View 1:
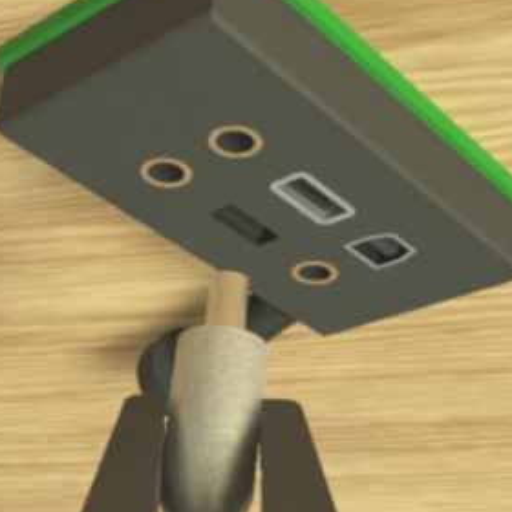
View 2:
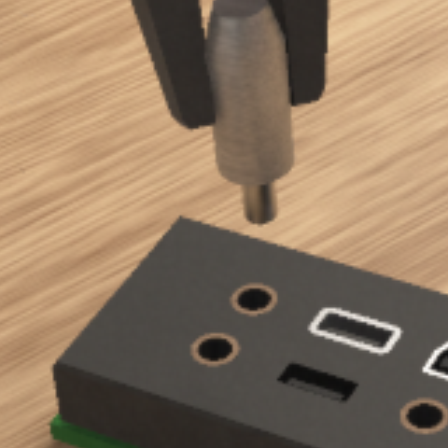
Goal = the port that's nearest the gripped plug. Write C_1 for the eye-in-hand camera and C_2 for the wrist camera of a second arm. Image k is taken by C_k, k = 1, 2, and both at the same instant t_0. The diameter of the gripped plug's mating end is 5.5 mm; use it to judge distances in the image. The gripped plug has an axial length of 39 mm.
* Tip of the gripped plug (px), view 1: (230, 275)
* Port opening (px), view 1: (235, 141)
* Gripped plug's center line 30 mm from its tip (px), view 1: (207, 480)
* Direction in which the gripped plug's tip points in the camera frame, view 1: [0.13, -0.84, 0.53]
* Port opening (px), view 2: (254, 299)
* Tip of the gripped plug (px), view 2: (261, 217)
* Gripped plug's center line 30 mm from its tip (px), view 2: (244, 55)
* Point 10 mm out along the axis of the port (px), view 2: (251, 252)
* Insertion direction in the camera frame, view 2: [0.06, 0.64, 0.77]
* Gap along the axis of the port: 20.1 mm
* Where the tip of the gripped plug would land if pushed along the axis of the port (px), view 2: (266, 313)
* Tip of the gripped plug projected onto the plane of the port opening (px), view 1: (238, 158)
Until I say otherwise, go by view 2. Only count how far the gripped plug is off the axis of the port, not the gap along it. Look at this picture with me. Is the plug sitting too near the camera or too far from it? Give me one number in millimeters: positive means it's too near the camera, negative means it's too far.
+3.9 mm
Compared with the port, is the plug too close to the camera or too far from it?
Too close
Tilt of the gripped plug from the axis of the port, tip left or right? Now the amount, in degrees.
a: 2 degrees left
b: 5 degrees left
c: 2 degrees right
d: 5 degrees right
c
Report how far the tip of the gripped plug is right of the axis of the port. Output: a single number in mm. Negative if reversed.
2.0
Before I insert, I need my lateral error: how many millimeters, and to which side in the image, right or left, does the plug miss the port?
2.0 mm, right
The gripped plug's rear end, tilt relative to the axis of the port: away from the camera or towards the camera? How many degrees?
Towards, 1 degree
